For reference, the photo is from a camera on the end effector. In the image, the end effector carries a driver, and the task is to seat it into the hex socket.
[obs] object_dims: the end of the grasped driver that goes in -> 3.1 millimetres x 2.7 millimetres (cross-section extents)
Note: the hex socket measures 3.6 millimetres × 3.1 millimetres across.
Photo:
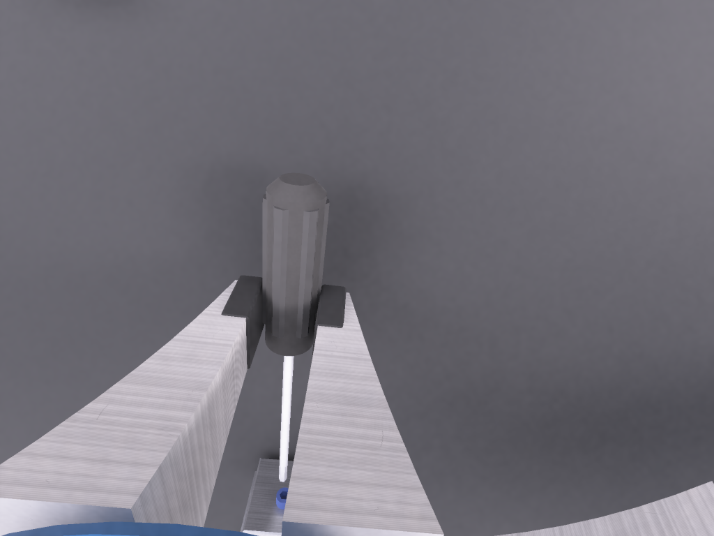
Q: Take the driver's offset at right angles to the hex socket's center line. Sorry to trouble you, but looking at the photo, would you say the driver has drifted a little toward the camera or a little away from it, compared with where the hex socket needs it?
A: away
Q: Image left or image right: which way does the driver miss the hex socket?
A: Image left
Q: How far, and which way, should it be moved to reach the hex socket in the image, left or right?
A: 0.9 mm right
